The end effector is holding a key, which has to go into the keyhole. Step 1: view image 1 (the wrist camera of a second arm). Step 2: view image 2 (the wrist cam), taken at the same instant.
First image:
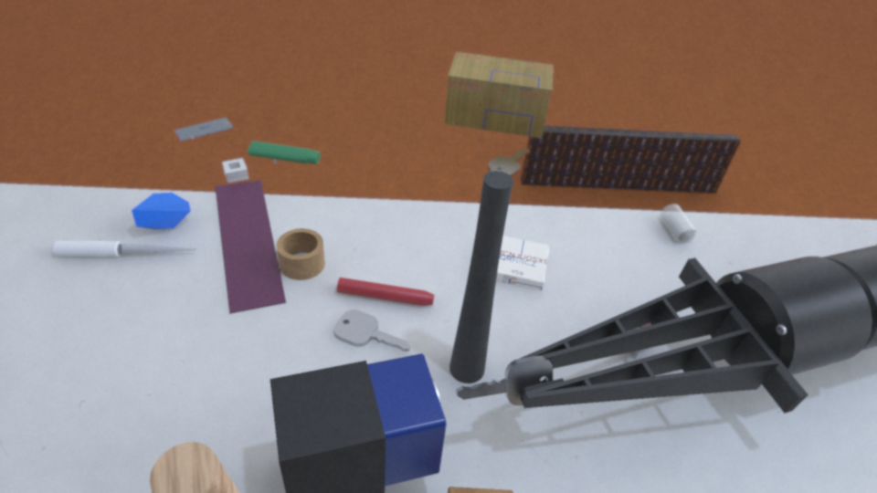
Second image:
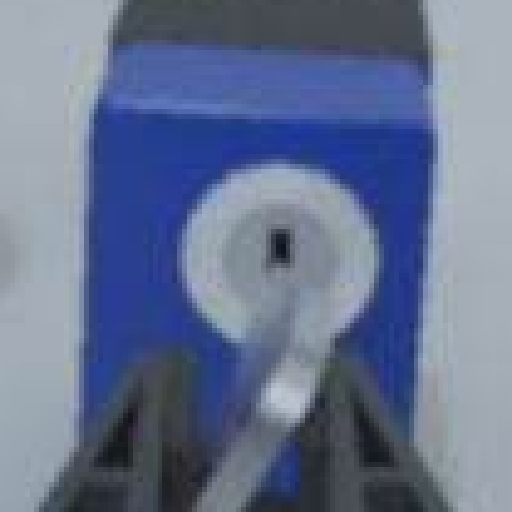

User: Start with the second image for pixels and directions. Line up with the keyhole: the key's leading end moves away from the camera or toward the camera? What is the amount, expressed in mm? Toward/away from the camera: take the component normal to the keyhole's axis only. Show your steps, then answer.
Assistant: The second image: tip at (279, 277), keyhole at (279, 260)
The first image: tip at (456, 392), keyhole at (435, 399)
Let g be the gap along the axis, d the offset away from the second image's camera, and s the offset to the right in the second image
s ≈ 0.1 mm
In the second image it looks 1.8 mm out along the axis: 0.34 g + 0.94 d = 1.8
In the first image it looks 10.4 mm out along the axis: 0.98 g - 0.17 d - 0.11 s = 10.4
Solving: g = 10.3 mm, d = -1.8 mm
Answer: Away, 1.8 mm

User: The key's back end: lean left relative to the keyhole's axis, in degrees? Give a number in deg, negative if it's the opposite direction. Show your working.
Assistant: Tip at (279, 277)
30 mm back along its center line: (255, 392)
If it were straight, that would be at (272, 390)
The difference has a component of 16.1 px left
At about 10.79 px/mm, that's 16.1 / 10.79 = 1.5 mm
Its back end leans asin(1.5 / 30) = 3° that way, so its tip points right
Answer: 3

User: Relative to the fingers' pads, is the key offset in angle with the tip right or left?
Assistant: Right

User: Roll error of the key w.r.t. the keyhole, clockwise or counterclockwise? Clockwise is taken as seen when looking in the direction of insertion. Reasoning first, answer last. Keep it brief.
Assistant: Across its tip, its midline runs from (269, 271) to (289, 283)
Matched to the keyhole, that would run from (267, 276) to (291, 278)
So it's rolled about 27° clockwise
Answer: Clockwise

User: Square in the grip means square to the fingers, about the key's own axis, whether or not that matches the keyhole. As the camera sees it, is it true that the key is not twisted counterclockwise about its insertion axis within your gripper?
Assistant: Yes

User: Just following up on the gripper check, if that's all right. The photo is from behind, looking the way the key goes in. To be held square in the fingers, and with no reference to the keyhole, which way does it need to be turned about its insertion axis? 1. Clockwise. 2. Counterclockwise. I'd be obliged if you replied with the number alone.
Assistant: 2

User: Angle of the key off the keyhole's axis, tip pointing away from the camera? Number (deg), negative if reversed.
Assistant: -1

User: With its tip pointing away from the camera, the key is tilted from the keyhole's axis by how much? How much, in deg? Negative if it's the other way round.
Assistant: -1
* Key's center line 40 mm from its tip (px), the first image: (537, 379)
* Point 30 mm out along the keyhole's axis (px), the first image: (495, 386)
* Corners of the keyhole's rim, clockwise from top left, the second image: (269, 227), (294, 229), (289, 292), (265, 290)
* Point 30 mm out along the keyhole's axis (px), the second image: (272, 365)
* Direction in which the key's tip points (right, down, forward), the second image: [0.06, -0.32, 0.94]
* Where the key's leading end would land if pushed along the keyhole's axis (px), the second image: (281, 244)
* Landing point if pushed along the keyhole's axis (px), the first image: (435, 397)

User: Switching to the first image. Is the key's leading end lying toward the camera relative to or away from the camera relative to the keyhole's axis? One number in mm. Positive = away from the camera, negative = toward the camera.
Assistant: -1.5

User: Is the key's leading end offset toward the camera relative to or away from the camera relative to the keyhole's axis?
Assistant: Toward
